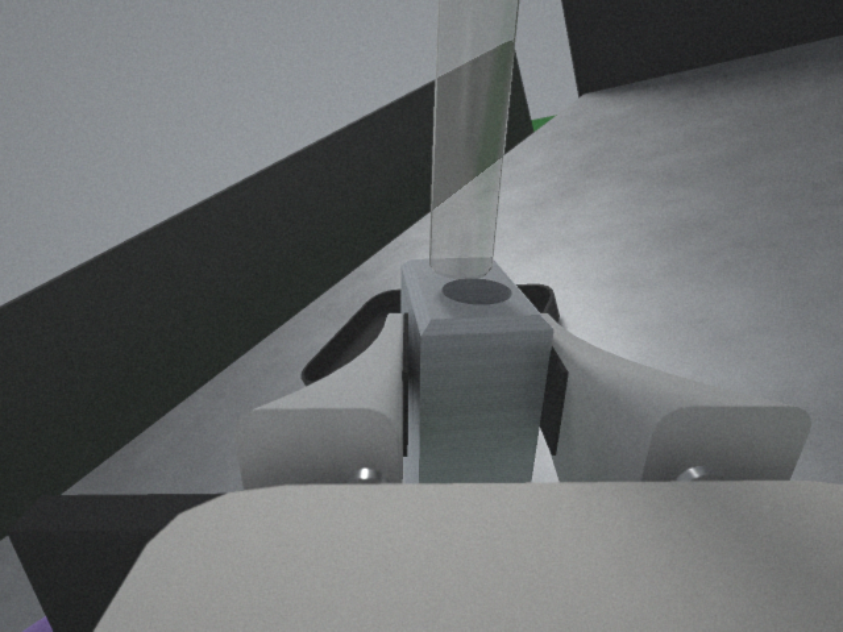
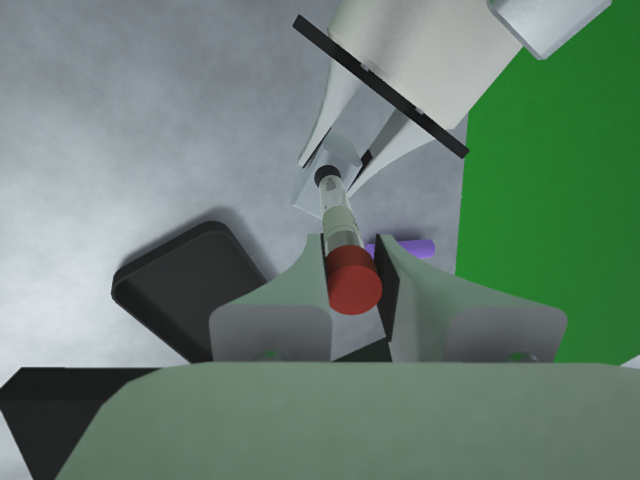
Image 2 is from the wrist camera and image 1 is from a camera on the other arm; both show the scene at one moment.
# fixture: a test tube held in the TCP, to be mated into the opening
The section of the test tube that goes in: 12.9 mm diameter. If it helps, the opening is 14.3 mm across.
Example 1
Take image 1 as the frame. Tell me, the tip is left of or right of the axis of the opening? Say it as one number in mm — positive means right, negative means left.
-3.6

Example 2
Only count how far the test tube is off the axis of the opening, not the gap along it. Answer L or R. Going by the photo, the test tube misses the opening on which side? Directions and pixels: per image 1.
L

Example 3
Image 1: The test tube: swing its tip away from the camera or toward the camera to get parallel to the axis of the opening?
toward

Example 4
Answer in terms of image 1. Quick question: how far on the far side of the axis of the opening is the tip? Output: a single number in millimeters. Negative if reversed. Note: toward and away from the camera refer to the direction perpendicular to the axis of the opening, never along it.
1.3

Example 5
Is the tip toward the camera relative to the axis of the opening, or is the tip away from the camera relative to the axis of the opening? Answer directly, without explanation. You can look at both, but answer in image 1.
away
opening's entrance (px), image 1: (476, 290)
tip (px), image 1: (460, 268)
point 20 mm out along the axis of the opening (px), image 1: (483, 190)
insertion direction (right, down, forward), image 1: [-0.01, 0.91, 0.42]
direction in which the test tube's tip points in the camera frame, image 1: [-0.02, 0.89, 0.46]
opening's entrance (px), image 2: (327, 178)
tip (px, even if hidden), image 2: (331, 186)
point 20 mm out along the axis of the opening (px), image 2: (328, 190)
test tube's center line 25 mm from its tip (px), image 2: (334, 201)
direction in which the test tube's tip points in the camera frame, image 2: [-0.03, -0.41, 0.91]
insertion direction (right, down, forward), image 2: [-0.01, -0.45, 0.89]
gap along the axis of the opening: 4.2 mm
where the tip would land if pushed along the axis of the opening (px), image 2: (330, 184)
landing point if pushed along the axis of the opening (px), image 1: (459, 287)

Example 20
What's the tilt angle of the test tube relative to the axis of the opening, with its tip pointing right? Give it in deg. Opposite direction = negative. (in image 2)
-1
